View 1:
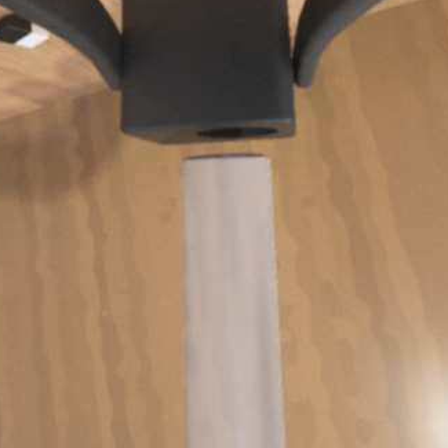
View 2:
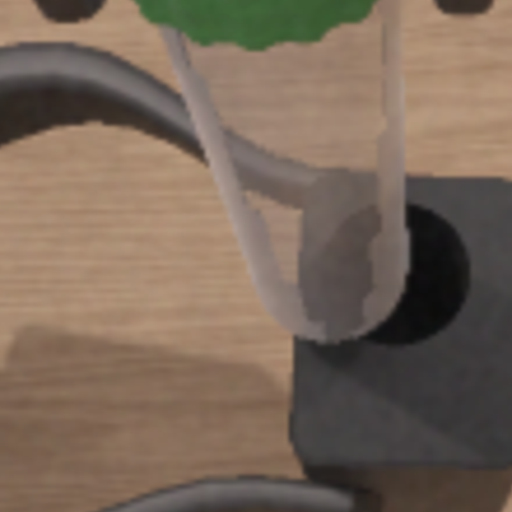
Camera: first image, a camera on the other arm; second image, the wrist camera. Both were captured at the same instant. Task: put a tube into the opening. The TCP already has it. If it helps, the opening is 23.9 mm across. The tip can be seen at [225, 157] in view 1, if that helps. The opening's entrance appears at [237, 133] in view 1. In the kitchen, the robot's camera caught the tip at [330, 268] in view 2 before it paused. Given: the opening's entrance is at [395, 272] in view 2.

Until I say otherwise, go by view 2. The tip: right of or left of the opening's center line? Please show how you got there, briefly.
Tip at [330, 268], opening at [395, 272]
Gap along the axis ≈ 7.5 mm
Pushed straight in, it lands at [332, 283]
Its miss has a component of 63.7 px left
Scale that way ≈ 6.32 px/mm
Offset = 63.7 / 6.32 = 10.1 mm
So: left
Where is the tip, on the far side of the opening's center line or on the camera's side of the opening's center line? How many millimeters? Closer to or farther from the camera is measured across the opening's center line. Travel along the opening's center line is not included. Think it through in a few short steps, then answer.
View 2: tip at [330, 268], opening at [395, 272]
View 1: tip at [225, 157], opening at [237, 133]
Let g be the gap along the axis, d the offset away from view 2's camera, and s the offset to the right in view 2
s ≈ -10.1 mm
In view 2 it looks 0.9 mm out along the axis: 0.3 g + 0.95 d + 0.07 s = 0.9
In view 1 it looks 6.2 mm out along the axis: 0.99 g - 0.04 d + 0.13 s = 6.2
Solving: g = 7.6 mm, d = -0.7 mm
So: 0.7 mm to the camera's side
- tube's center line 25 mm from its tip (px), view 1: [228, 255]
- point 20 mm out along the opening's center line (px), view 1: [240, 203]
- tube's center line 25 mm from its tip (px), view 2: [320, 214]
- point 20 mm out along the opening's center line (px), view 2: [394, 231]
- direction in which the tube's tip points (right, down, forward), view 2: [-0.01, 0.39, 0.92]
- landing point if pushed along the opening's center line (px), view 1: [224, 129]
